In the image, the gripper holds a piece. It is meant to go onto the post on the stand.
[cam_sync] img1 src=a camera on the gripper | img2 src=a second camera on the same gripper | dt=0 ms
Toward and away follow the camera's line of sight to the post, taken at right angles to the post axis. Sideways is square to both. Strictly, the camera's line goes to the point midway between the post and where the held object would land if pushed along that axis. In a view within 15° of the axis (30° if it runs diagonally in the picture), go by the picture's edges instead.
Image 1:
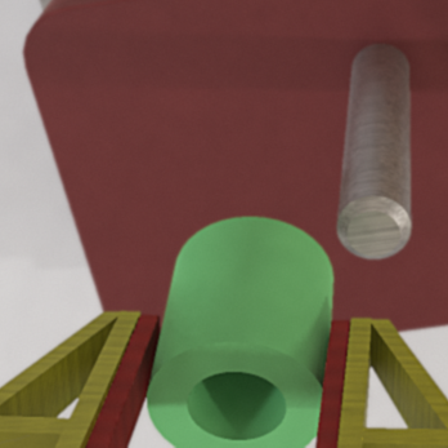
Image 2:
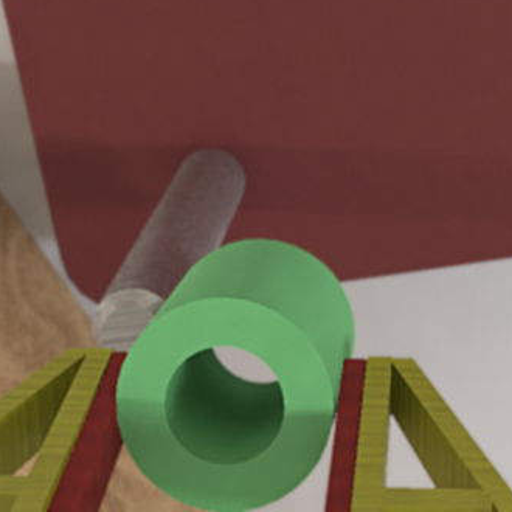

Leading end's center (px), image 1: (254, 275)
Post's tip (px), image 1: (373, 233)
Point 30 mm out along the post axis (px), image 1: (364, 444)
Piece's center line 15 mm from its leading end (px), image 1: (238, 391)
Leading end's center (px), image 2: (261, 331)
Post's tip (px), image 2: (132, 335)
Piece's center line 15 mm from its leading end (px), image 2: (228, 396)
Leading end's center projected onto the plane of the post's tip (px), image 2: (267, 311)
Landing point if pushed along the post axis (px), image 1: (258, 253)
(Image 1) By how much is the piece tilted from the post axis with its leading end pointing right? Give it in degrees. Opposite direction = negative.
-2
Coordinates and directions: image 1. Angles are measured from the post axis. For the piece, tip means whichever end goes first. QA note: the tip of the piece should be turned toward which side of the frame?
Right
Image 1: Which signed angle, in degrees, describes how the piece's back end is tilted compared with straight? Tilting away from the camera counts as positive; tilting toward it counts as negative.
+7°
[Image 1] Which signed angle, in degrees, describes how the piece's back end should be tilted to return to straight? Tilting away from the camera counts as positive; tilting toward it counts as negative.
-7°
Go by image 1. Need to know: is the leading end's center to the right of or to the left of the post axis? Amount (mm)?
Left, 11.9 mm
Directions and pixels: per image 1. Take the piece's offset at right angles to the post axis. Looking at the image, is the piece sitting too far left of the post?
Yes
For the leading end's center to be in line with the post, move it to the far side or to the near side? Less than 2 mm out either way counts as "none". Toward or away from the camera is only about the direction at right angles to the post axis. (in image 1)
Near side
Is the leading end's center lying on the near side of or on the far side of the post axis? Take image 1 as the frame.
Far side
